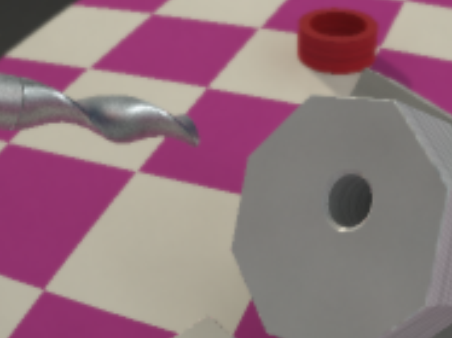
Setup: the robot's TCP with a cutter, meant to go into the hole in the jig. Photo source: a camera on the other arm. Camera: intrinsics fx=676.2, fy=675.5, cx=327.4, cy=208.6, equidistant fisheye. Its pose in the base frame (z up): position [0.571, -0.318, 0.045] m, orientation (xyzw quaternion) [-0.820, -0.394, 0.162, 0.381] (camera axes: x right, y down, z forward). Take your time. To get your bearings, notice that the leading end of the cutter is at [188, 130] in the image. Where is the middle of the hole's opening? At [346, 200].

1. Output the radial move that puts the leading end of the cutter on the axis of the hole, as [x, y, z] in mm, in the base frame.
[37.1, 3.6, 5.3]
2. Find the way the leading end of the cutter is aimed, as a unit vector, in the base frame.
[-0.04, 0.85, -0.53]
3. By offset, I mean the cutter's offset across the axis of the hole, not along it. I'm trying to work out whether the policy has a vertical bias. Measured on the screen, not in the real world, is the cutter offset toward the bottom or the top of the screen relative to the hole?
Top
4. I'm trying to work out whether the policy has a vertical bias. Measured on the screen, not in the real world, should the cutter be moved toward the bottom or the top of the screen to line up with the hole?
Bottom
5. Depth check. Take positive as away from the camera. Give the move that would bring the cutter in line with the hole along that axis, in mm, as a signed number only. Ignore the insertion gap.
-37.1
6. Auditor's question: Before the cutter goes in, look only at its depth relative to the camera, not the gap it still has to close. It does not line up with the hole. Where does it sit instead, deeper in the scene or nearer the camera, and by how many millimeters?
Deeper in the scene, 37.1 mm
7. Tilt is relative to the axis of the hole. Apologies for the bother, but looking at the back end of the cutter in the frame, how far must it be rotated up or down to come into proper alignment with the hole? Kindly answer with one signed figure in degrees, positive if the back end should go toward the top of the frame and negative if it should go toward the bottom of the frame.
+3°
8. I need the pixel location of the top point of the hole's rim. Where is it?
[352, 173]
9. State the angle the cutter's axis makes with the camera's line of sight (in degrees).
50
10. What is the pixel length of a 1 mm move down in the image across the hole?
5.4
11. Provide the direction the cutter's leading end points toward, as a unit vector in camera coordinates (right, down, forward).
[0.61, 0.04, 0.79]
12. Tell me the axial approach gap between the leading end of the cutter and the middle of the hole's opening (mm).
10.1
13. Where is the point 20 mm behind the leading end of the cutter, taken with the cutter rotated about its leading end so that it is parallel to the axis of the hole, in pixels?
[110, 112]
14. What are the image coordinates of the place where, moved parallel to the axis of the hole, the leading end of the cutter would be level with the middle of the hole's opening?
[223, 138]
